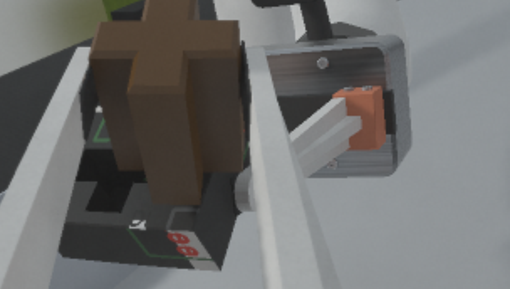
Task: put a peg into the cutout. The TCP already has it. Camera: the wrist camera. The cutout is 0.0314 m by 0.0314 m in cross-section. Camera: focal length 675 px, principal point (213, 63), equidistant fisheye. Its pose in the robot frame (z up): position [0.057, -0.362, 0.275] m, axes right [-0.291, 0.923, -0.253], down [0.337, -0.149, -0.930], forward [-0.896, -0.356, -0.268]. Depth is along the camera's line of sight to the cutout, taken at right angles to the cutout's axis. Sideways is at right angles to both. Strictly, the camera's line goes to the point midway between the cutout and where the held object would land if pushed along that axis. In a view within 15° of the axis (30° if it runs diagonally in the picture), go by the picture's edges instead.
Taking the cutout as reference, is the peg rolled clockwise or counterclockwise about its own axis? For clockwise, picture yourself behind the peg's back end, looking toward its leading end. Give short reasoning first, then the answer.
Across its leading end, its midline runs from (127, 154) to (239, 156)
Matched to the cutout, that would run from (129, 145) to (237, 166)
So it's rolled about 12° counterclockwise
So: Counterclockwise

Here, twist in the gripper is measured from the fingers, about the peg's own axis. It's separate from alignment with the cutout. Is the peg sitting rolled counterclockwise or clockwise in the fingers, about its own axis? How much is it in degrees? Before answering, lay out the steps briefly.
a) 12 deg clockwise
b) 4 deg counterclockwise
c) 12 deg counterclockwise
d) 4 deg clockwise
Across its leading end, its midline runs from (127, 154) to (239, 156)
Square in the fingers, that would run from (126, 157) to (239, 153)
So it's rolled about 4° clockwise
So: d

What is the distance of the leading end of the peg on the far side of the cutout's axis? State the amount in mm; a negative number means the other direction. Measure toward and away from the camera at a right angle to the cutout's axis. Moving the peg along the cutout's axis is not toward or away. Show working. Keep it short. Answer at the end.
Leading end at (182, 155), cutout at (122, 165)
Gap along the axis ≈ 4.6 mm
Pushed straight in, it lands at (189, 167)
Its miss has a component of 38.2 px toward the camera
Scale that way ≈ 2.55 px/mm
Offset = 38.2 / 2.55 = 15.0 mm
So: -15.0

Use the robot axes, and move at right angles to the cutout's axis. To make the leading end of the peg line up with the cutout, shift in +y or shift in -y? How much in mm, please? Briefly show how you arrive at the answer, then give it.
Move right ≈ -14.5 mm, along [-0.56, 0.79, 0.25]
Move away from the camera ≈ 15.0 mm, along [-0.72, -0.61, 0.32]
y: -14.5 × 0.79 + 15.0 × -0.61 = -20.6 mm
So: 20.6 mm -y

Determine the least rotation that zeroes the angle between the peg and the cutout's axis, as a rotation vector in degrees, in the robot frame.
[16, -2, -7]

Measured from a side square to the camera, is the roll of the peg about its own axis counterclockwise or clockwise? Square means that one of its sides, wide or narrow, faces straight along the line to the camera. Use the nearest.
Clockwise

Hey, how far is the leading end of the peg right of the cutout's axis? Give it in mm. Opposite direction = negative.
14.5

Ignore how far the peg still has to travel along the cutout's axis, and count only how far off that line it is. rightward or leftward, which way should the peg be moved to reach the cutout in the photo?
leftward

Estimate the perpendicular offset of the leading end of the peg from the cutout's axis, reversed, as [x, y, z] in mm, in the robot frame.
[-2.7, -20.7, 1.2]

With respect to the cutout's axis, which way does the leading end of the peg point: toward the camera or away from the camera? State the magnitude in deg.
12 deg away

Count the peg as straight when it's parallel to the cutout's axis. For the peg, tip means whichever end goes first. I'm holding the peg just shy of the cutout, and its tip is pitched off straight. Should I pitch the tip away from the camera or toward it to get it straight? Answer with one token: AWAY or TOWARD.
TOWARD

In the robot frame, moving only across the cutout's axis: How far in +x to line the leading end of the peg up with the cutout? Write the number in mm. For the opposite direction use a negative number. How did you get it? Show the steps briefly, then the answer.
Move right ≈ -14.5 mm, along [-0.56, 0.79, 0.25]
Move away from the camera ≈ 15.0 mm, along [-0.72, -0.61, 0.32]
x: -14.5 × -0.56 + 15.0 × -0.72 = -2.7 mm
So: -2.7

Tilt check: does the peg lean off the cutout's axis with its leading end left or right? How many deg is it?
13 deg left

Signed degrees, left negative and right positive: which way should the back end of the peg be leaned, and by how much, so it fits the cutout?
-13°
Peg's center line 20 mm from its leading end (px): (174, 103)
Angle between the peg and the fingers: 70 deg
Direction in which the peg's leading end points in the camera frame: [0.06, 0.71, 0.71]
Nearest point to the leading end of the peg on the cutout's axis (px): (115, 154)
